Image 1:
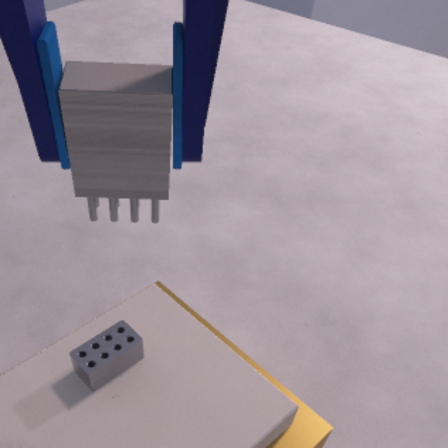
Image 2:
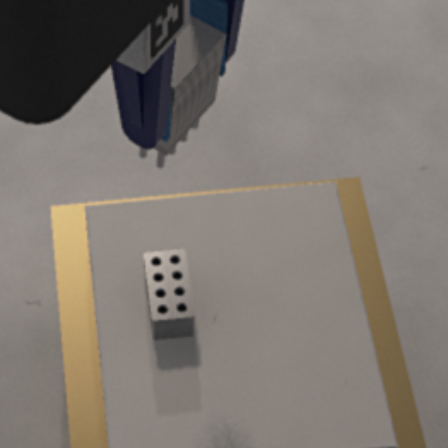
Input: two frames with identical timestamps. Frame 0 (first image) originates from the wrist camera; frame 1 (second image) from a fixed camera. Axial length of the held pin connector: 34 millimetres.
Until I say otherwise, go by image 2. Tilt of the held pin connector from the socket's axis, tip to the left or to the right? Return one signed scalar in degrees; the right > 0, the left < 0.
-5
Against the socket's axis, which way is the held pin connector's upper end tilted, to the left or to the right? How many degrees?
Right, 5°
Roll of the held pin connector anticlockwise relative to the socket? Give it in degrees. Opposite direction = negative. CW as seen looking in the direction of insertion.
-41
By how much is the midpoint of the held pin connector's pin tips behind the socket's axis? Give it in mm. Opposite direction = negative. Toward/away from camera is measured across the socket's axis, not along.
11
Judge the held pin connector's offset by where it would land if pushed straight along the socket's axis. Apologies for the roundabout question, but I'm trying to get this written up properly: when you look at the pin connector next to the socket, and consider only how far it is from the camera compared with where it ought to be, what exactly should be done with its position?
Move it closer to the camera
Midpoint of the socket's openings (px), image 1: [106, 346]
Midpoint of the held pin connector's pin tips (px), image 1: [125, 212]
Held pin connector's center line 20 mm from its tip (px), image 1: [121, 141]
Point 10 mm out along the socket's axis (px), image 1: [103, 326]
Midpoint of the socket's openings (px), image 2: [168, 284]
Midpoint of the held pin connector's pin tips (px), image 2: [168, 140]
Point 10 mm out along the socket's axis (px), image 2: [168, 263]
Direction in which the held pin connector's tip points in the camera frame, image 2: [-0.05, 0.62, 0.78]
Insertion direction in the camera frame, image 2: [0.04, 0.63, 0.78]
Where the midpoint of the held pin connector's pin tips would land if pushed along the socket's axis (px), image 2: [170, 250]
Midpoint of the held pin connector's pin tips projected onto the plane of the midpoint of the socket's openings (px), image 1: [136, 331]
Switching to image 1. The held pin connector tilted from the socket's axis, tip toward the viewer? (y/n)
No
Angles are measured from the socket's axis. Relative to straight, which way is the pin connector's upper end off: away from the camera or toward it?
Its upper end is off toward the camera.
